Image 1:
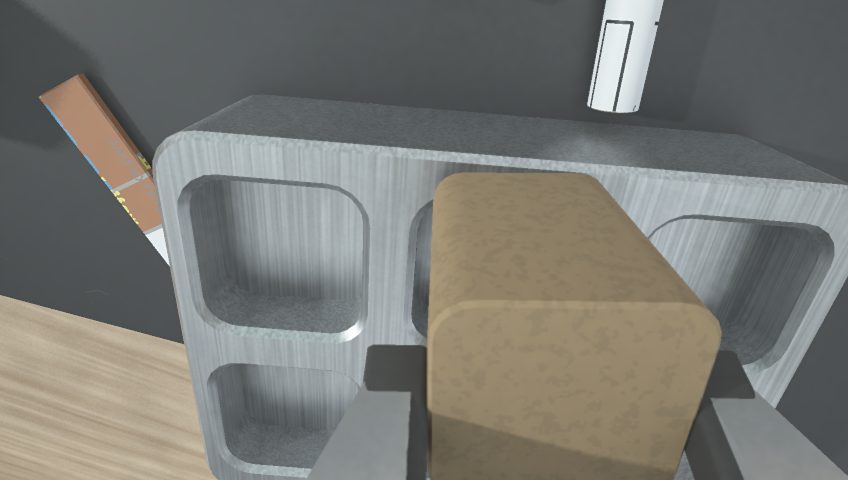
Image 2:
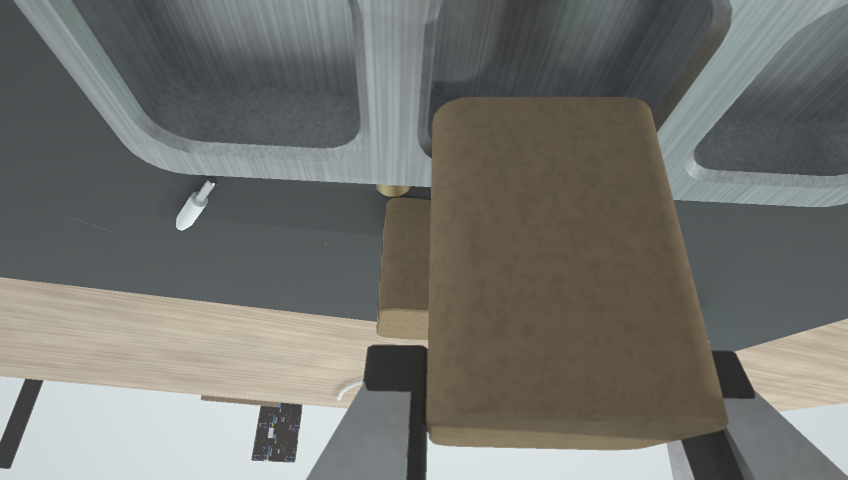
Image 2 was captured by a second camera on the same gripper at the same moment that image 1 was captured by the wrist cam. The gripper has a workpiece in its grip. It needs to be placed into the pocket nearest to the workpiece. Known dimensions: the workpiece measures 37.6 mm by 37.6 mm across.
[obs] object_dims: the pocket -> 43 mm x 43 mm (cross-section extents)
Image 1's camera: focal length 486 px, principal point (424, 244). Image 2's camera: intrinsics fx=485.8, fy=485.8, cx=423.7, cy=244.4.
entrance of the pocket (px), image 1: (497, 284)
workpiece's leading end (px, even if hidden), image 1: (513, 249)
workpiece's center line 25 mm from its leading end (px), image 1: (531, 310)
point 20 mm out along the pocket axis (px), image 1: (506, 332)
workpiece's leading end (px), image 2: (527, 163)
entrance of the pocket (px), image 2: (550, 95)
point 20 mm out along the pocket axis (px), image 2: (562, 187)
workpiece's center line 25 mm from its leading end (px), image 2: (538, 279)
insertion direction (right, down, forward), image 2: [0.02, -0.89, 0.46]
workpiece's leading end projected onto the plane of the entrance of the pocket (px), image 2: (525, 141)
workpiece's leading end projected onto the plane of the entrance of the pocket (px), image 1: (510, 238)
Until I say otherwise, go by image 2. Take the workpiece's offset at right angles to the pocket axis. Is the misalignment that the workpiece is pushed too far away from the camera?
Yes
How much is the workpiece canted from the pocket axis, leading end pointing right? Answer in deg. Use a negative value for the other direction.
0.0
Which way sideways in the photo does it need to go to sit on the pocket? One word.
right
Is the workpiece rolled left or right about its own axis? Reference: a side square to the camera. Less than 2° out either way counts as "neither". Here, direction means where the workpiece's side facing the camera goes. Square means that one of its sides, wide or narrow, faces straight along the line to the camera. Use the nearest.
right
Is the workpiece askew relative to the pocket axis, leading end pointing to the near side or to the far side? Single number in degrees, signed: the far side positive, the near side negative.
0.0
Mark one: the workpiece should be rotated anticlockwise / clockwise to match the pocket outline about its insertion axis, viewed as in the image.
clockwise
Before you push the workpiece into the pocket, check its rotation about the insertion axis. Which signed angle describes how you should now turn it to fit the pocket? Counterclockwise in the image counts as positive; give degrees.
-4.6°
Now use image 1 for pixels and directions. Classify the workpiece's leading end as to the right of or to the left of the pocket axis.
right
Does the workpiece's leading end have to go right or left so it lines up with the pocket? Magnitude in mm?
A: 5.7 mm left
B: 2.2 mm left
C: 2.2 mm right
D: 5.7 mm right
A
